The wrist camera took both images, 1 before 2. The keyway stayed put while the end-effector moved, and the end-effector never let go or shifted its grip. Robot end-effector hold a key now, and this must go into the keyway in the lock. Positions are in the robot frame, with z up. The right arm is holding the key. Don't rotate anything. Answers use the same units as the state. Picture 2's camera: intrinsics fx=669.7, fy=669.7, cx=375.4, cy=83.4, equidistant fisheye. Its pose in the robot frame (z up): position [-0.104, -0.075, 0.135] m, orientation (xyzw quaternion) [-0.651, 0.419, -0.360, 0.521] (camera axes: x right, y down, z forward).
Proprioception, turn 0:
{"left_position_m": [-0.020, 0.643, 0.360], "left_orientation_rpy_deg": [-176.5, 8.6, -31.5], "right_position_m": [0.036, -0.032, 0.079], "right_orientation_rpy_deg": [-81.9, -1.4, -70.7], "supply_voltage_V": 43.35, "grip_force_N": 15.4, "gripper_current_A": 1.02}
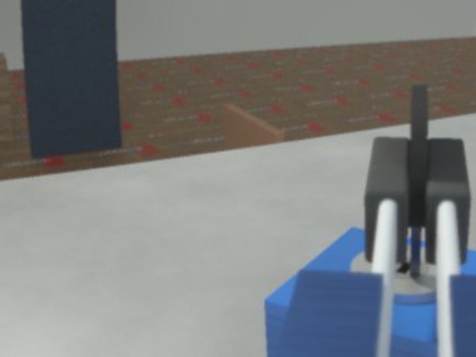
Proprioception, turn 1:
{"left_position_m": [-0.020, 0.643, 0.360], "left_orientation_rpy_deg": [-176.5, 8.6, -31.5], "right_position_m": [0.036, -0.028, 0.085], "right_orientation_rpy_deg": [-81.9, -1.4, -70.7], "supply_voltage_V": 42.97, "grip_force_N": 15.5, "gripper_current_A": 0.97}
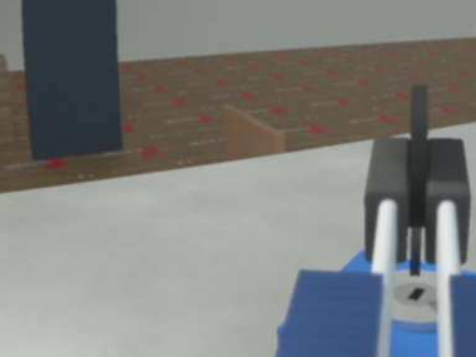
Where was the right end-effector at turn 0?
[0.036, -0.032, 0.079]
